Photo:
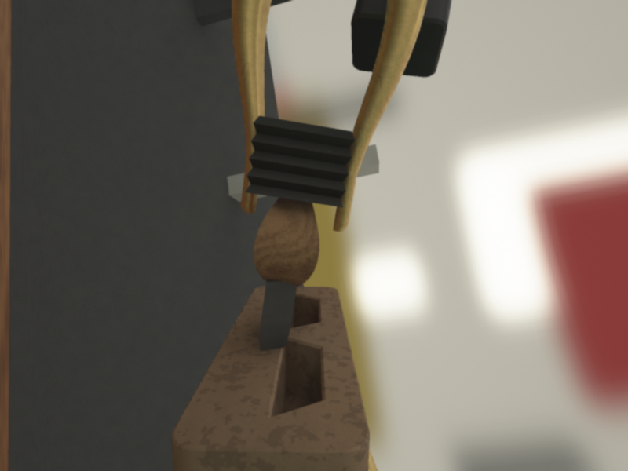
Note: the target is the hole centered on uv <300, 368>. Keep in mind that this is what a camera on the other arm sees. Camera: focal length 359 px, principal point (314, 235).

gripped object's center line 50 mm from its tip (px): (297, 186)
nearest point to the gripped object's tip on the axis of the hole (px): (300, 365)
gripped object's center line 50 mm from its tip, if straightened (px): (275, 184)
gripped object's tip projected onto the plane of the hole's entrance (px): (275, 334)
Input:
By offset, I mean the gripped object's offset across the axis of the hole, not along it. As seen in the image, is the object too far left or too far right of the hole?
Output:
Too far left
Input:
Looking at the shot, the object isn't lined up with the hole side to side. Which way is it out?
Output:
Left
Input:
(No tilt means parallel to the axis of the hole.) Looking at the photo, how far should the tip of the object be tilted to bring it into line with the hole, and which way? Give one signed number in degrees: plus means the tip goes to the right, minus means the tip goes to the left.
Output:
8°
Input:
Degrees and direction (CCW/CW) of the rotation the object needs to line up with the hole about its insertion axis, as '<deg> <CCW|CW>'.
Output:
2 CW
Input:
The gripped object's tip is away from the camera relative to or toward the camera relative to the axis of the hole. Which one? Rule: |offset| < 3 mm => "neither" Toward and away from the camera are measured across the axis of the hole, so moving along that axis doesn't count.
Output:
away
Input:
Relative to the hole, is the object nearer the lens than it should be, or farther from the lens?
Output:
Farther
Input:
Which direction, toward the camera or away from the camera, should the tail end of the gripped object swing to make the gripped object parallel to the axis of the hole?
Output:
away
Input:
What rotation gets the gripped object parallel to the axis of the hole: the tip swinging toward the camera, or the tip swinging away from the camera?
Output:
toward
